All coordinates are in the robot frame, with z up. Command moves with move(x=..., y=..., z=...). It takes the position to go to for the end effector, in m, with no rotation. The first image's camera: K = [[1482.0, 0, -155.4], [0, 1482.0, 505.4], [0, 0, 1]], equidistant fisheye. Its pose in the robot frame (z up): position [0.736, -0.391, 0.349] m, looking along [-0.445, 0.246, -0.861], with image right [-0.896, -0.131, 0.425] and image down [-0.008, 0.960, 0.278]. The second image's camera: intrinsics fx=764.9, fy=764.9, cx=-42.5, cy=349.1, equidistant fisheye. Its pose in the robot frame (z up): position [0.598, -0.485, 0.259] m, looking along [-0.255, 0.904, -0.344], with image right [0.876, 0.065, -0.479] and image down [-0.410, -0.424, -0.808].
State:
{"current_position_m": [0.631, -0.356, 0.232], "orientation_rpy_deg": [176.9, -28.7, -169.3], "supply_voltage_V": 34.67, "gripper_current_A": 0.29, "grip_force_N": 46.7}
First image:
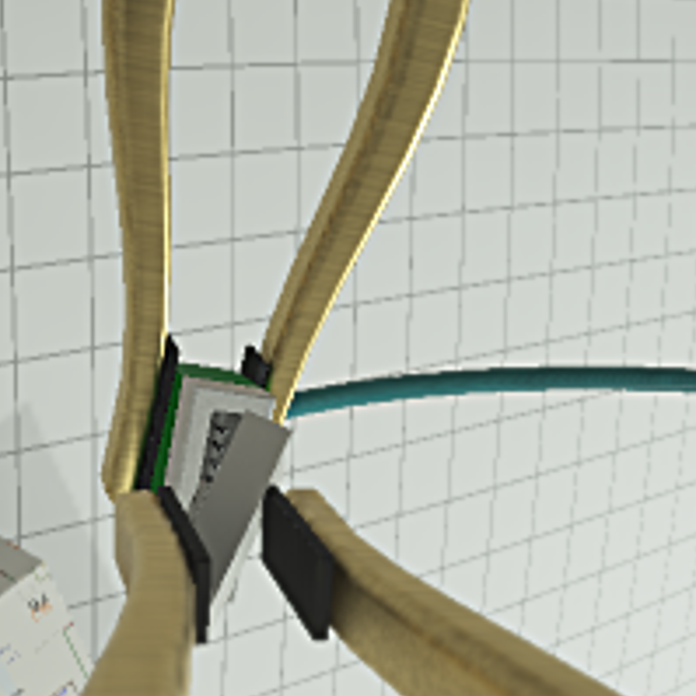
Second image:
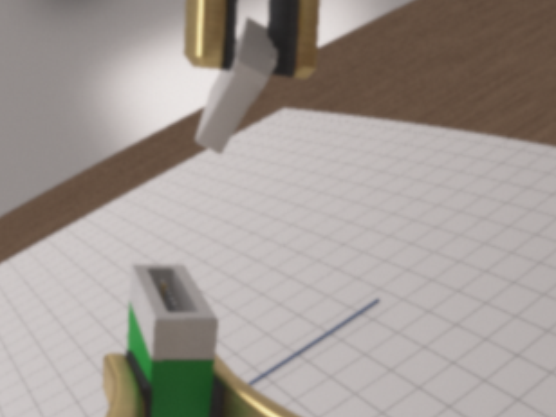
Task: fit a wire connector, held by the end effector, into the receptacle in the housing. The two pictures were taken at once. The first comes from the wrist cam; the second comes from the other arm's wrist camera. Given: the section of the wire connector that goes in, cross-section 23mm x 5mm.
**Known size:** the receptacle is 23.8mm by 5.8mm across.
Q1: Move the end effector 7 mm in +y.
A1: move(x=0.631, y=-0.349, z=0.232)
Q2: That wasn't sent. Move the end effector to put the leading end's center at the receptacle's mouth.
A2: move(x=0.611, y=-0.355, z=0.206)
